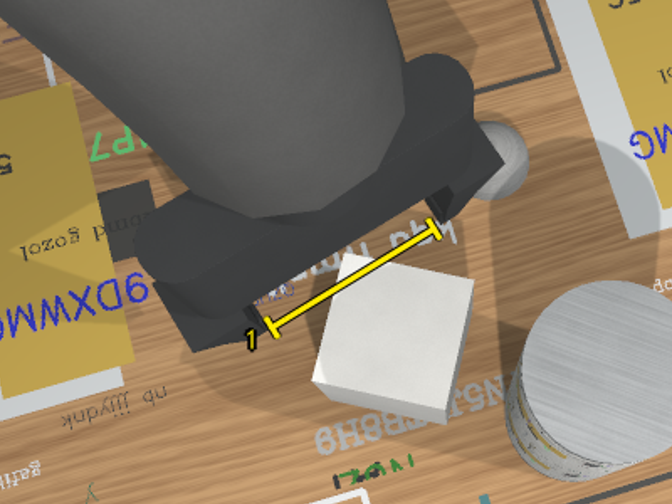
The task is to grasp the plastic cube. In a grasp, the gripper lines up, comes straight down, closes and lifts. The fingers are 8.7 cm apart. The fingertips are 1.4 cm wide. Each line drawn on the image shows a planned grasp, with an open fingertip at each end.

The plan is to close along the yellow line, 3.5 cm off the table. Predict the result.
It slips out as the fingers close.
